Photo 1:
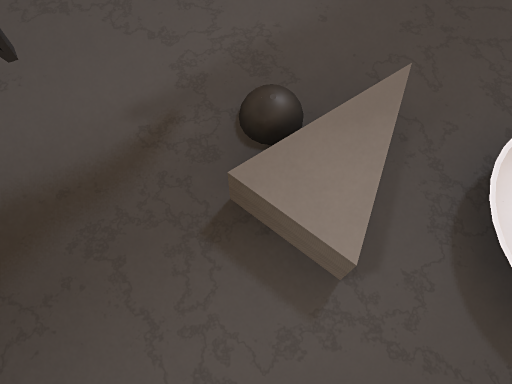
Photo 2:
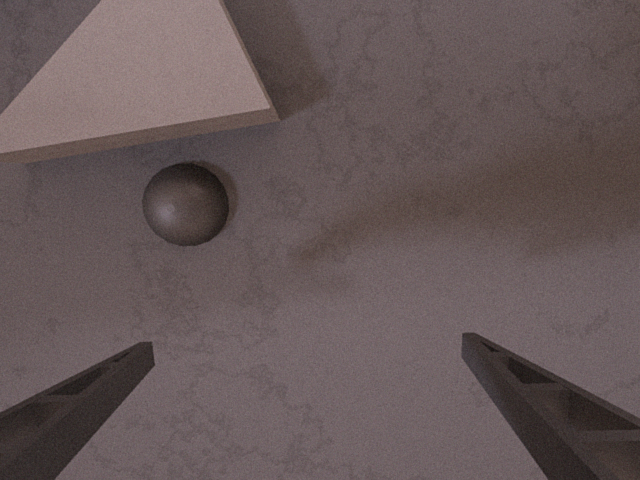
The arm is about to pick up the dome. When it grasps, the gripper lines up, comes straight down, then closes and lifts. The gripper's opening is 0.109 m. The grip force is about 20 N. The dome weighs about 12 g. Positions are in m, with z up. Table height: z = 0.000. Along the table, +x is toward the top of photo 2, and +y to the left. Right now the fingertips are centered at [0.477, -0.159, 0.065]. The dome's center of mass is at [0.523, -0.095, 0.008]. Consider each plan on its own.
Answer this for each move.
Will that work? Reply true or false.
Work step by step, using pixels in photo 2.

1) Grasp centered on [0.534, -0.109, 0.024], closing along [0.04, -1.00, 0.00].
Open fingertips: [78, 190] and [322, 180]
Their height above the table: 0.024 m
Way in: clear.
Between the pads: nothing. They close 0.003 m short of it.
Answer: false

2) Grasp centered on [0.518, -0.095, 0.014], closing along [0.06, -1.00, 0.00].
Open fingertips: [65, 223] and [291, 211]
Their height above the table: 0.014 m
Way in: clear.
The fingers overlap it by 0.007 m from their tips.
They meet a corner or a slope.
That's too steep for friction to hold.
Answer: false
